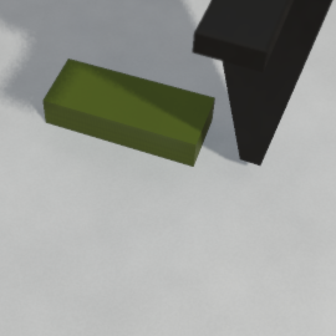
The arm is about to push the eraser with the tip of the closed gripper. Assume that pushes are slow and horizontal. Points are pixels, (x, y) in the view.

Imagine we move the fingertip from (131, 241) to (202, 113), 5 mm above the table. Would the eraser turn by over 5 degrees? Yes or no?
Yes
